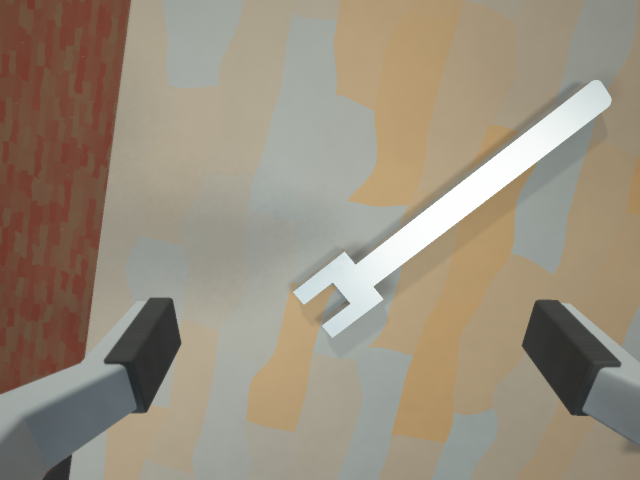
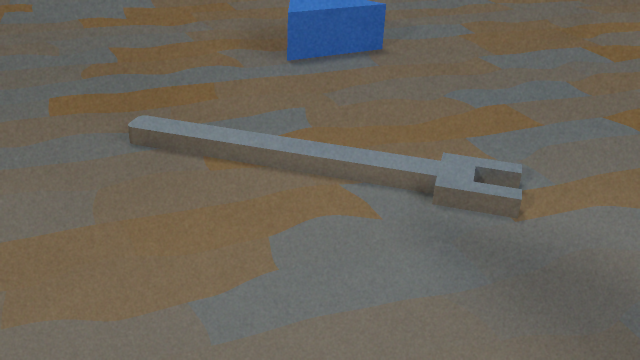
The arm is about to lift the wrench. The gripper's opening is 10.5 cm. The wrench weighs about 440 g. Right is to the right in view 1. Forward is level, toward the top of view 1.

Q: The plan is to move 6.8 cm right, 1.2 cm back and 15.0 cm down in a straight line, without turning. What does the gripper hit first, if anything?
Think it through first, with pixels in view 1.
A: Path of the gripper's tip: [352, 322] to [430, 253]
Height above the table: 14.3 cm to -0.7 cm
After 14.3 cm, a finger hits the wrench at [335, 268].
Answer: The wrench
